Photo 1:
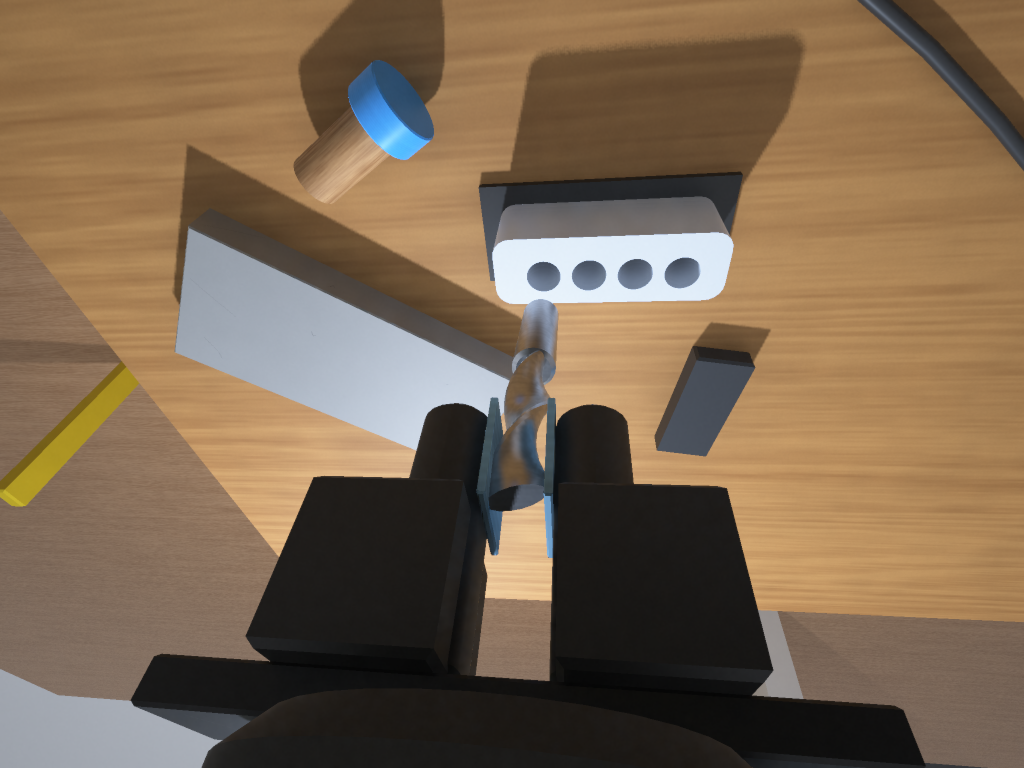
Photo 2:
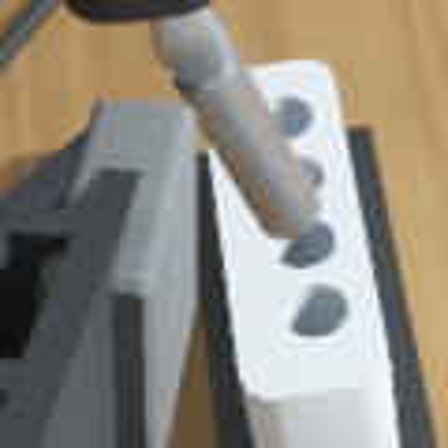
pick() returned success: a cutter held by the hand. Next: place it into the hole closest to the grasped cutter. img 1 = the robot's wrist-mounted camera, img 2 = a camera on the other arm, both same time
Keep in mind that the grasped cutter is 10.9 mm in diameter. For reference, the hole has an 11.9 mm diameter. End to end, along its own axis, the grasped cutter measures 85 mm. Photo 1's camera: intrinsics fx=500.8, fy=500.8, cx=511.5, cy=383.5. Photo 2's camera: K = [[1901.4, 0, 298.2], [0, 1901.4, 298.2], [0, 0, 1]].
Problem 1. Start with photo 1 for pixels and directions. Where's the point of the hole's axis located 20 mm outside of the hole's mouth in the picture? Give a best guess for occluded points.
[541, 309]
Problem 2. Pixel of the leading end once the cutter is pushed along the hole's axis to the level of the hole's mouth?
[544, 273]
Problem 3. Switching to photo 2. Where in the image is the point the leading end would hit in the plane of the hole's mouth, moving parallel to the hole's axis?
[307, 311]
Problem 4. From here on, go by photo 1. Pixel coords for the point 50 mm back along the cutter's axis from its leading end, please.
[530, 393]
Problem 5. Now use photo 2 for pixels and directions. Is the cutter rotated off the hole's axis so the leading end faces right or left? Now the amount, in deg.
Right, 14 degrees
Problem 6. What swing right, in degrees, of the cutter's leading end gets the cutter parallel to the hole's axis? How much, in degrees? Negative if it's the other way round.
-14
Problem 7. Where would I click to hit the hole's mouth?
[315, 310]
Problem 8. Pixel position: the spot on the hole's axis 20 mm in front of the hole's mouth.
[303, 235]
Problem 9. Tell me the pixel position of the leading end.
[292, 217]
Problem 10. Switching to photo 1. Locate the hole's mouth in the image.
[543, 276]
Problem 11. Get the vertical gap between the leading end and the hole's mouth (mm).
25 mm
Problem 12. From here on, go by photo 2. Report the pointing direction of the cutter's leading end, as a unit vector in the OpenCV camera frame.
[0.34, 0.57, 0.75]
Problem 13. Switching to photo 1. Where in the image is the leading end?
[541, 314]
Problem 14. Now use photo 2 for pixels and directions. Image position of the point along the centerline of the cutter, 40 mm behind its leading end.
[197, 54]
